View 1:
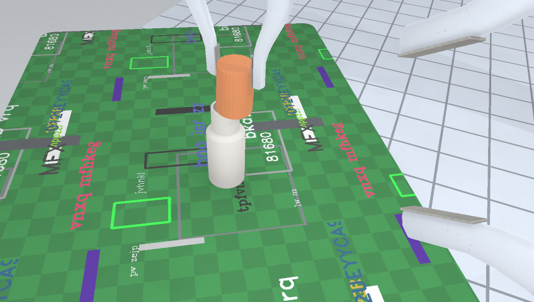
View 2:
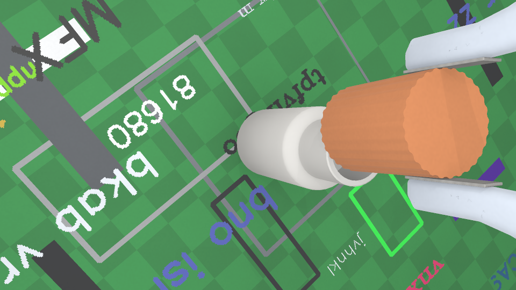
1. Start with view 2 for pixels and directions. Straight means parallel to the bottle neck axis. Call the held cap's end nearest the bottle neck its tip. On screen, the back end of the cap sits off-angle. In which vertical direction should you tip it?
Down

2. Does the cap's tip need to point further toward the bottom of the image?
No

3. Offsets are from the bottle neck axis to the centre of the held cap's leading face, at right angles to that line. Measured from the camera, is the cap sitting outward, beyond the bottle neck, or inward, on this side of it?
Inward

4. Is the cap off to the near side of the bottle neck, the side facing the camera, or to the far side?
near

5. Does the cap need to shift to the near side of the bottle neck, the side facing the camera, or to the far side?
far

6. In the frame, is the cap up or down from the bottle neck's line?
It's up from the line in the frame.
